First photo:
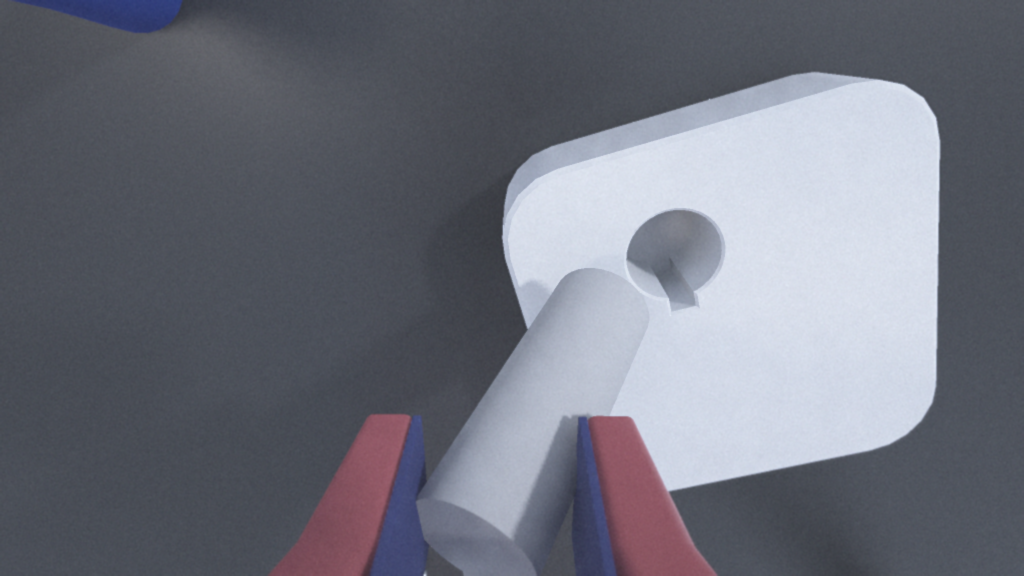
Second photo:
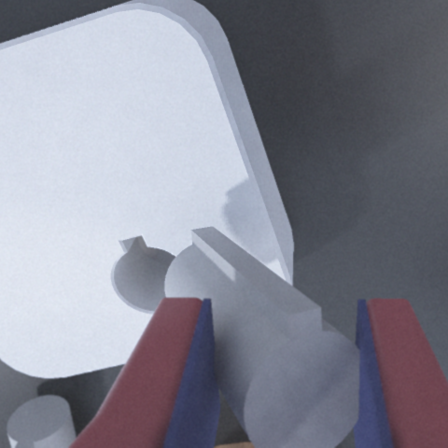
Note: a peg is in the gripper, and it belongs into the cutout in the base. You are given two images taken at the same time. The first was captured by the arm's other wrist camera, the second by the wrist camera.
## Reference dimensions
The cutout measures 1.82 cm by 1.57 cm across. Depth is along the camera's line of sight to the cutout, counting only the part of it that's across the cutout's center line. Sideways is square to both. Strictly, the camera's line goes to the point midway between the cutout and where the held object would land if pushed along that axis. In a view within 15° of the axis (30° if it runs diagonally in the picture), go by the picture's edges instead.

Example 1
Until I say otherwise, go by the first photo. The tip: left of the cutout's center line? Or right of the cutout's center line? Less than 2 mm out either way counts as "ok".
Left
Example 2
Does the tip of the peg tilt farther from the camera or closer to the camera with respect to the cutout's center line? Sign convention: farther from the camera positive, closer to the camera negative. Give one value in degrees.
-1
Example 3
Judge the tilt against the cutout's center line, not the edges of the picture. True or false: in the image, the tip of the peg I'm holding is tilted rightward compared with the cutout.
True
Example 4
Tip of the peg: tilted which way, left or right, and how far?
30° to the right
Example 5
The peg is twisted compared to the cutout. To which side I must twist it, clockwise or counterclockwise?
Counterclockwise
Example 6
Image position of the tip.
(600, 308)
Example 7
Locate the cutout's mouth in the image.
(674, 256)
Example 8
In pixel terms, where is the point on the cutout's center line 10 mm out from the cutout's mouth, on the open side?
(691, 280)
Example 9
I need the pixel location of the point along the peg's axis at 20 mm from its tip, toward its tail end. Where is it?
(551, 399)
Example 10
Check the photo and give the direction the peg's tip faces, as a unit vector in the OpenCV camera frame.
[0.45, -0.58, 0.68]
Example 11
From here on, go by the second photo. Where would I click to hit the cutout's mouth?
(151, 281)
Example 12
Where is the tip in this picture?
(206, 281)
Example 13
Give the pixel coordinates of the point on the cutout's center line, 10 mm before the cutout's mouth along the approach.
(137, 313)
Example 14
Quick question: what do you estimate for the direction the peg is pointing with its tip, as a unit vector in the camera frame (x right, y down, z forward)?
[-0.41, -0.13, 0.90]
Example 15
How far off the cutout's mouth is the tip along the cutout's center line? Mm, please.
8.0 mm
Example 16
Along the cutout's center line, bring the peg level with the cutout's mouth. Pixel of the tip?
(213, 257)
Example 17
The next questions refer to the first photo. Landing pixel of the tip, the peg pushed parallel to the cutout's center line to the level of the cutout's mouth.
(594, 287)
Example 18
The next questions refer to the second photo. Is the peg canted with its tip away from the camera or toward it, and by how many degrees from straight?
Tip away from the camera, 24°
